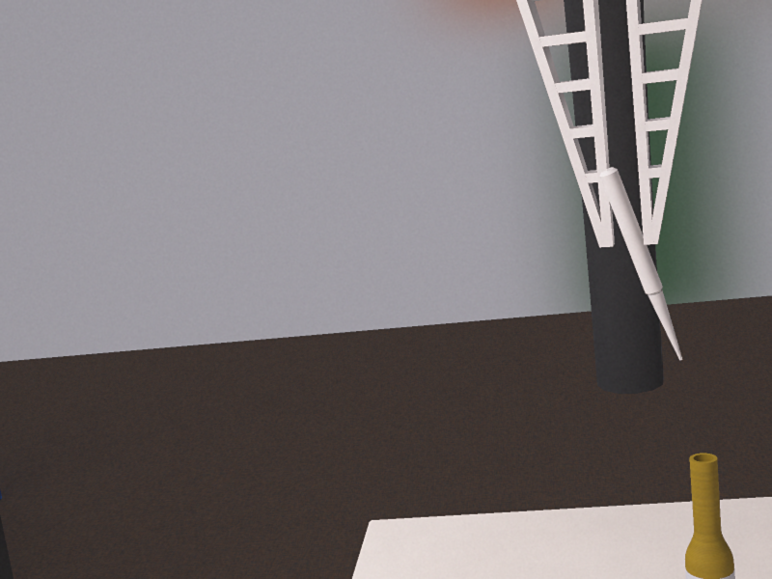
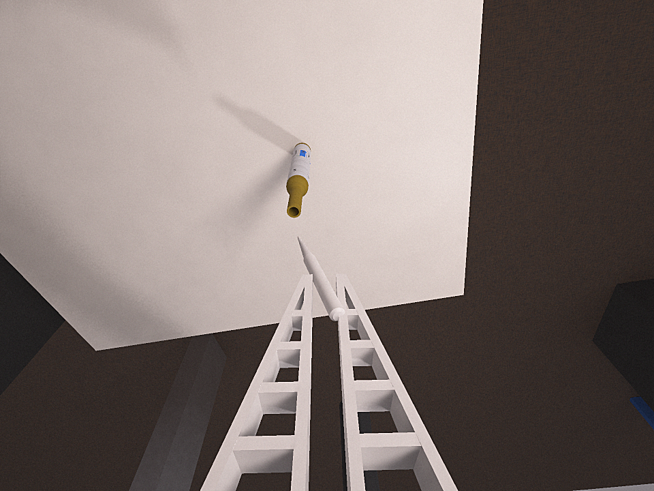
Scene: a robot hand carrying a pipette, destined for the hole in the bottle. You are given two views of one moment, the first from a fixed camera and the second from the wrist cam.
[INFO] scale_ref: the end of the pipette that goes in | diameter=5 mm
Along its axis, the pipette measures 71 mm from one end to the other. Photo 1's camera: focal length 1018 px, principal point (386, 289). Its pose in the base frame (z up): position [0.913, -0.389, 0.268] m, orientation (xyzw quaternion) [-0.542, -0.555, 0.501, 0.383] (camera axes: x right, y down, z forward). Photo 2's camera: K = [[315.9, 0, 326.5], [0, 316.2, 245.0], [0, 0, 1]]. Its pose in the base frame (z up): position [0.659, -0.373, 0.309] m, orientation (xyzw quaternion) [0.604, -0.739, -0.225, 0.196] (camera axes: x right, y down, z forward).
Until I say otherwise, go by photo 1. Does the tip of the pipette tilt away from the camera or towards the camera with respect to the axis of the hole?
Away

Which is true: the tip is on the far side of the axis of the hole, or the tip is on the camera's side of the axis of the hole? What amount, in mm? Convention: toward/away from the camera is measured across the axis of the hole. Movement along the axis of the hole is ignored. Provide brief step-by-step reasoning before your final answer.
Photo 1: tip at (681, 359), hole at (703, 458)
Photo 2: tip at (298, 236), hole at (293, 211)
Let g be the gap along the axis, d the offset away from photo 1's camera, and s the offset to the right in photo 1
s ≈ -5.5 mm
In photo 1 it looks 33.4 mm out along the axis: 0.93 g + 0.38 d = 33.4
In photo 2 it looks 13.5 mm out along the axis: 0.48 g + 0.85 d + 0.2 s = 13.5
Solving: g = 37.6 mm, d = -4.0 mm
Answer: 4.0 mm to the camera's side

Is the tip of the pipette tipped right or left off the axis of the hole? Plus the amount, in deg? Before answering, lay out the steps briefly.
Tip at (681, 359)
50 mm back along its center line: (630, 228)
If it were straight, that would be at (672, 215)
The difference has a component of 42.3 px left
At about 3.11 px/mm, that's 42.3 / 3.11 = 13.6 mm
Its tail end leans asin(13.6 / 50) = 16° that way, so its tip points right
Answer: 16° right
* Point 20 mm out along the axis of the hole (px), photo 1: (700, 404)
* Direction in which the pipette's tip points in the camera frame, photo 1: [0.41, 0.88, 0.24]
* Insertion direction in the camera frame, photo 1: [0.12, 0.97, 0.20]
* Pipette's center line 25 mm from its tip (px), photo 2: (308, 257)
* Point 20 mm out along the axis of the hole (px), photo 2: (291, 227)
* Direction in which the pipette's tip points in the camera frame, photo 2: [-0.28, -0.43, 0.86]
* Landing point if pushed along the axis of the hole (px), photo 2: (301, 205)
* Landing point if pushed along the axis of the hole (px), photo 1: (687, 463)

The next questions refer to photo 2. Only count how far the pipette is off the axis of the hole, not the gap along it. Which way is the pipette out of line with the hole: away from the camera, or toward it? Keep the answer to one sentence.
It is out of line toward the camera.

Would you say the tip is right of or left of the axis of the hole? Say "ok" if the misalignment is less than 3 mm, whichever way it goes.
Right

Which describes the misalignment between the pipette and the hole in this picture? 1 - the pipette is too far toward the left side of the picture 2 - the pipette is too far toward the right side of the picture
2

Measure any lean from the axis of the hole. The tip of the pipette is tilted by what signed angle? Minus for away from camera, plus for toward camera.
-11°
